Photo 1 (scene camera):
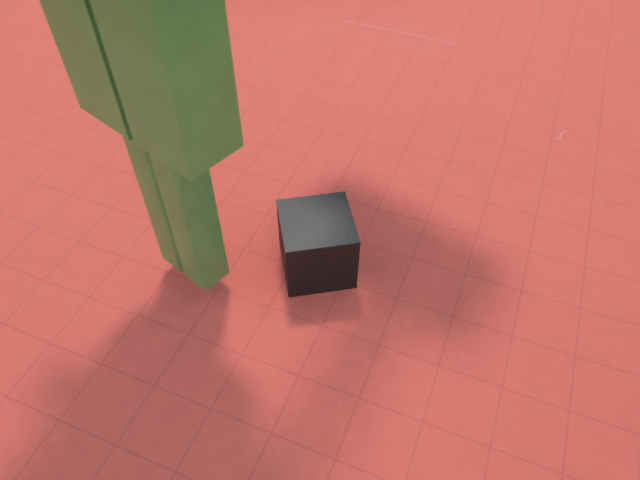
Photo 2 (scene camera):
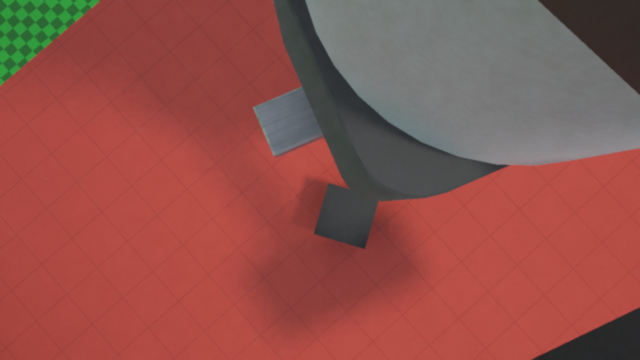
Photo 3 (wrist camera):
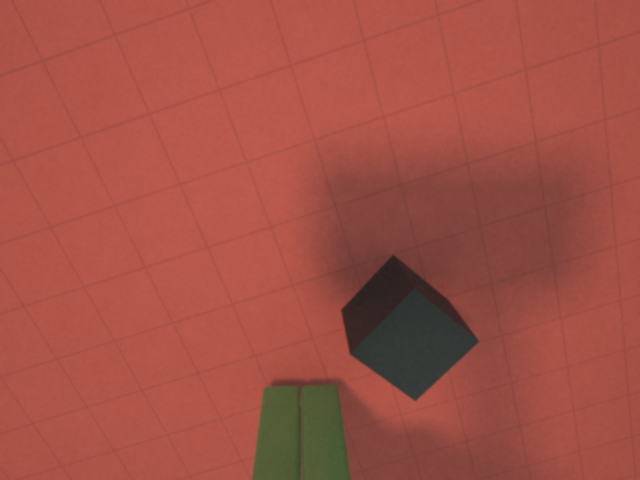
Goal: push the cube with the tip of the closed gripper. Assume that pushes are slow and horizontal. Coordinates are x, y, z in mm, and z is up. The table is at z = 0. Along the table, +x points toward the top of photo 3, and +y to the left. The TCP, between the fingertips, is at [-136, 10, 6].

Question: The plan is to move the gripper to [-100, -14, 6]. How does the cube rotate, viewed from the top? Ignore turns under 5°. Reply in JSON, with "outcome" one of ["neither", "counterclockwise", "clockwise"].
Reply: {"outcome": "clockwise"}
